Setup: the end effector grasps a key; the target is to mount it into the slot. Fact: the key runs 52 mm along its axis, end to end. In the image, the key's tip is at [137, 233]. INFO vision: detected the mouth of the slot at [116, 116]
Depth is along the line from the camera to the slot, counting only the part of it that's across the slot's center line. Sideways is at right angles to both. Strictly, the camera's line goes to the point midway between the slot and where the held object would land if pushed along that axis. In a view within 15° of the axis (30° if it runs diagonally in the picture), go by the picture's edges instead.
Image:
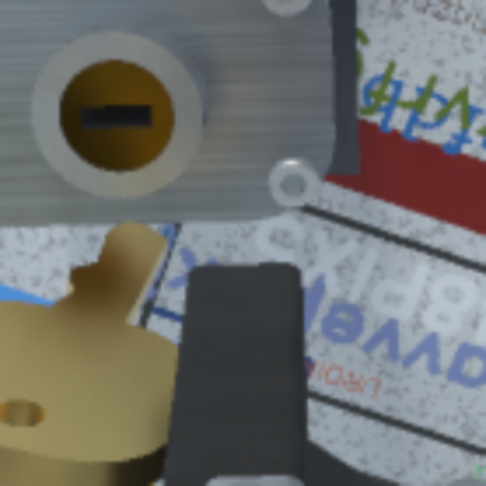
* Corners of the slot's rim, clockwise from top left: [80, 106], [151, 104], [153, 127], [82, 129]
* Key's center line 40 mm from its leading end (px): [43, 389]
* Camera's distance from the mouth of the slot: 13.5 cm
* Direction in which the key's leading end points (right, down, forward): [0.09, -0.23, 0.97]
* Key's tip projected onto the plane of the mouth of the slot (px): [143, 217]
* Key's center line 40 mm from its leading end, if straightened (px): [68, 405]

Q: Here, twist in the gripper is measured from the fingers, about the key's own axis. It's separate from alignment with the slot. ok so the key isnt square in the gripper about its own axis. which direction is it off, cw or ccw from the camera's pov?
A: cw

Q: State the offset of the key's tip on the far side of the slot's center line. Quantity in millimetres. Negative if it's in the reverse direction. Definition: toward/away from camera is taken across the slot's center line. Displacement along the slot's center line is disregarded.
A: 10.3

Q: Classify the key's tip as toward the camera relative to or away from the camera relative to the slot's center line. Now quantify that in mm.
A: Away, 10.3 mm

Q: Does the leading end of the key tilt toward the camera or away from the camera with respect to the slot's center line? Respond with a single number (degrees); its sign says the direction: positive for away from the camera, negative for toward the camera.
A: 1

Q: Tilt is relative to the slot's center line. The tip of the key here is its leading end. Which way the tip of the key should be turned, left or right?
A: It should be turned to the left.

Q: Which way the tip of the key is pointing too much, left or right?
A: It points too much to the right.

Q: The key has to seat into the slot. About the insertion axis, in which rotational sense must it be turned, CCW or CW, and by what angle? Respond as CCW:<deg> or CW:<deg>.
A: CCW:13
